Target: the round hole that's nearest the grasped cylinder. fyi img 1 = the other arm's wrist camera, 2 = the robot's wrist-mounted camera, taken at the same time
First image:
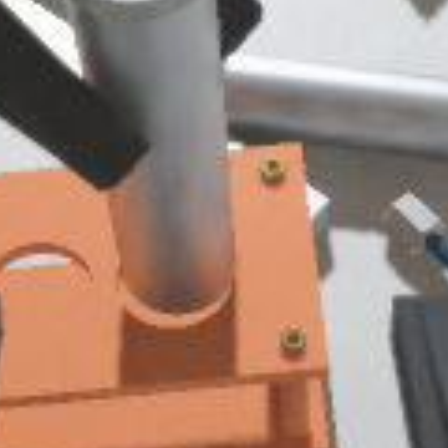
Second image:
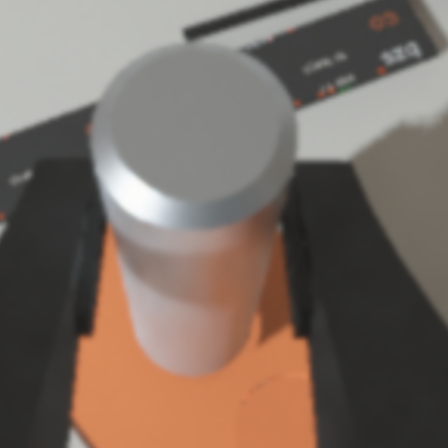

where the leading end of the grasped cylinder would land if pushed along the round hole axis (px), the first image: (180, 272)
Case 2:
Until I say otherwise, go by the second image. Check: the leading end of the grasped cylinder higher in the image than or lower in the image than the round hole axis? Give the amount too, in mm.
higher, 0.2 mm
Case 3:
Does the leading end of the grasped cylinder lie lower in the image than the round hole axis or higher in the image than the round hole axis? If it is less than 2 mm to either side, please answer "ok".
ok
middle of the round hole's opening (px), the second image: (201, 321)
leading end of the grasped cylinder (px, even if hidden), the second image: (193, 319)
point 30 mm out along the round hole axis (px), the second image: (203, 270)
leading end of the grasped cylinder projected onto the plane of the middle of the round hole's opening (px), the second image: (193, 320)
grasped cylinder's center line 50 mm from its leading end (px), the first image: (153, 81)
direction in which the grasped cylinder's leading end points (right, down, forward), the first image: [0.07, 0.48, 0.87]
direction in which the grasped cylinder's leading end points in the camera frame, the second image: [0.00, 0.35, 0.94]
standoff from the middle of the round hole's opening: 0.2 mm
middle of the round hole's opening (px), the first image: (174, 277)
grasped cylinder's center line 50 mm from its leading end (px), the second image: (194, 217)
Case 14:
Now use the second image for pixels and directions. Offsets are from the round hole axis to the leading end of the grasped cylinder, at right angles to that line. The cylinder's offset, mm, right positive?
-1.4 mm
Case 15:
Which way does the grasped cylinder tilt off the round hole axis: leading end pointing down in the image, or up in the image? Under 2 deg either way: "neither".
neither
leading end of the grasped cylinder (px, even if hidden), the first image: (180, 271)
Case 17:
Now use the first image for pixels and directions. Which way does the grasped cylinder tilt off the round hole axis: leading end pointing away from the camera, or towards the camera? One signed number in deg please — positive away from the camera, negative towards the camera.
0.3
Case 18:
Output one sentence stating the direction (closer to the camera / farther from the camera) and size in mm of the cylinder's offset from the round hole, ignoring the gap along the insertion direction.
The cylinder is 0.9 mm farther from the camera.
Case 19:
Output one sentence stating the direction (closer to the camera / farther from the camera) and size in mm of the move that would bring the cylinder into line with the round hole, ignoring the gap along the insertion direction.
Move it 0.9 mm closer to the camera.
